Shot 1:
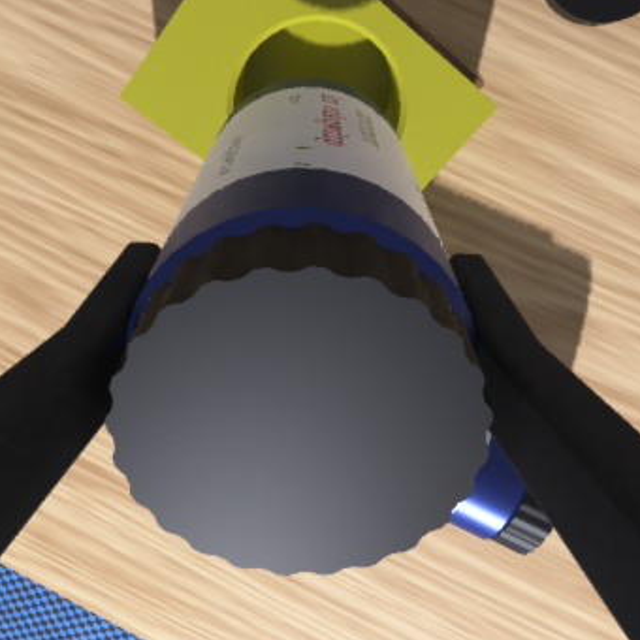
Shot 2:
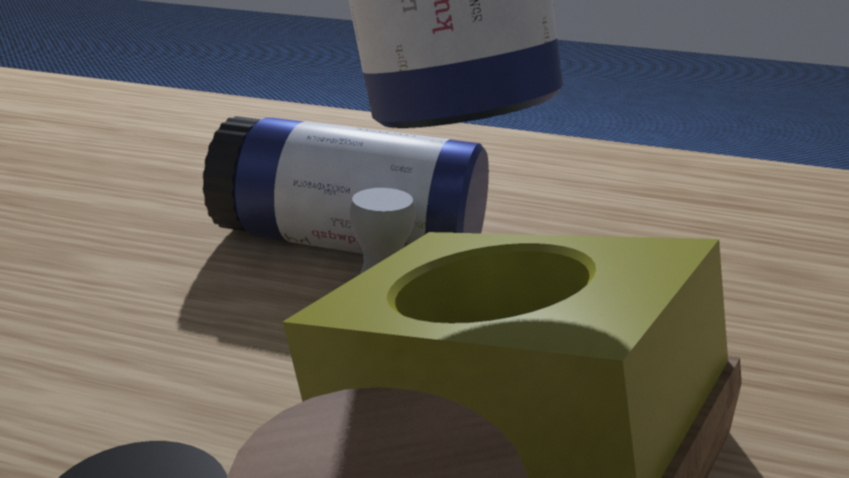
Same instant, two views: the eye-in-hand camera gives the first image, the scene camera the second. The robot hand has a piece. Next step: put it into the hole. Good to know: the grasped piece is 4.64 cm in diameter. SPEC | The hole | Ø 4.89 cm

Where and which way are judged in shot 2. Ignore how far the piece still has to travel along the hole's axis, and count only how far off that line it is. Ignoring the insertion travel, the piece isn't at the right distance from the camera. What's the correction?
Bring it closer to the camera.
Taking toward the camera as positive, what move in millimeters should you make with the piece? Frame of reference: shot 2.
6 mm
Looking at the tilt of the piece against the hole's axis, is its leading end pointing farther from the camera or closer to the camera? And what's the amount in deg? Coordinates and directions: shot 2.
0°
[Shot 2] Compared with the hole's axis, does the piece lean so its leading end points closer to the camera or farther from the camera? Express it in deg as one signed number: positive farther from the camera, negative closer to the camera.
0
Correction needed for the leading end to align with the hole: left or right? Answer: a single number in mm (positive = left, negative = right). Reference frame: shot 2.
1
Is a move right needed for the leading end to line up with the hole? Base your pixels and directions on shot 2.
No
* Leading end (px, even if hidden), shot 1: [307, 174]
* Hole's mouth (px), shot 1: [316, 110]
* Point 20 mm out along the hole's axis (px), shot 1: [316, 127]
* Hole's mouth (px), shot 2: [489, 278]
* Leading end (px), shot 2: [467, 107]
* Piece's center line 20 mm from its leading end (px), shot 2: [454, 23]
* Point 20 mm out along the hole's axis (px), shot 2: [477, 202]
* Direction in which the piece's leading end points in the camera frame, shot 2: [0.18, 0.94, 0.28]
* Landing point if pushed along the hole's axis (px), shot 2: [494, 269]
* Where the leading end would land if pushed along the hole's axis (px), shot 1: [309, 131]
